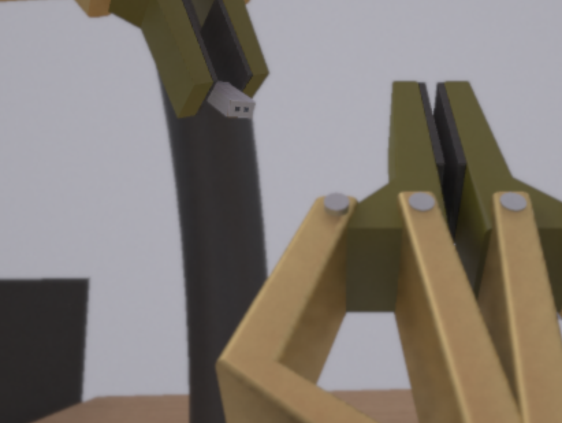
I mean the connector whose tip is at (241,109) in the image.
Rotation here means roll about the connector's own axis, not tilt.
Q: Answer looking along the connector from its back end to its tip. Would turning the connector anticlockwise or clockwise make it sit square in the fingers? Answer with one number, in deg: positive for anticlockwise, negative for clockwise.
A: -14
